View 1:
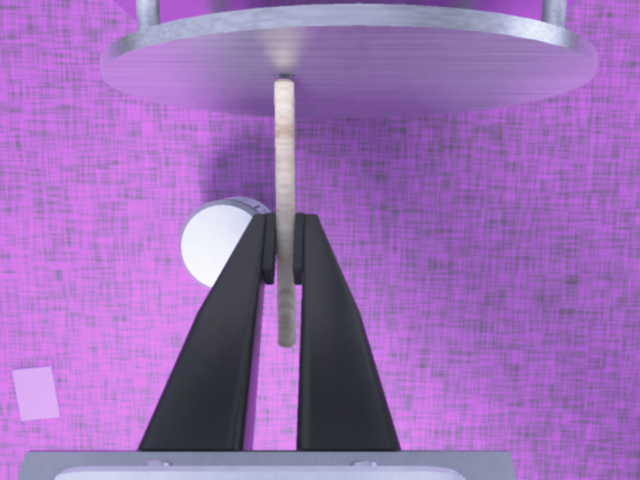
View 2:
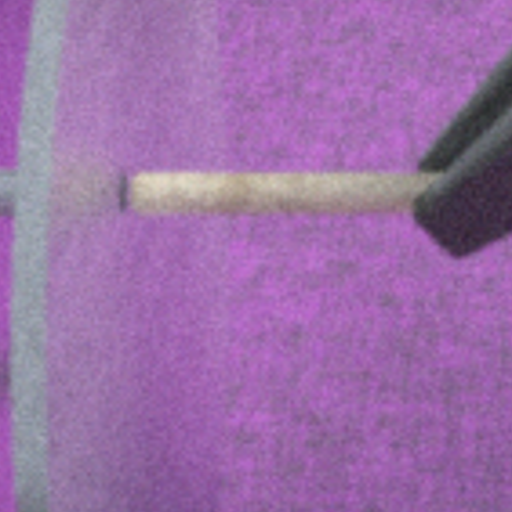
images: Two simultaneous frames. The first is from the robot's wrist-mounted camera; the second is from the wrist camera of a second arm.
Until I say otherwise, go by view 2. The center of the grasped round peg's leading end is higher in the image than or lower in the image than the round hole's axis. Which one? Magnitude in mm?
0 mm
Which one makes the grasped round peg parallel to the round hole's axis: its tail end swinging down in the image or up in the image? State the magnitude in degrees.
0°
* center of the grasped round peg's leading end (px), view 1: (284, 80)
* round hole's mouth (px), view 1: (284, 75)
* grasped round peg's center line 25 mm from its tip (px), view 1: (285, 178)
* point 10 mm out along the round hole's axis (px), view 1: (284, 115)
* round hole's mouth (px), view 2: (123, 192)
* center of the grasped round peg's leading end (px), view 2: (132, 193)
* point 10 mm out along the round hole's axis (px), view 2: (205, 193)
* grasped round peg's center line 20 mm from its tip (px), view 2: (298, 193)
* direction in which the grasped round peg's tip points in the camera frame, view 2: [-1.00, 0.00, 0.07]
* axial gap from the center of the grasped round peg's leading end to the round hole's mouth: 1 mm
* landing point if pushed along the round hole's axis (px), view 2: (123, 193)
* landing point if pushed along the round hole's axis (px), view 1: (284, 75)
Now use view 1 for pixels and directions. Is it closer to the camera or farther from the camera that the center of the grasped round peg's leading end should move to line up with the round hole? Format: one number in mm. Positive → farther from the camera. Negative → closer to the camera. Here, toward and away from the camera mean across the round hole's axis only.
0
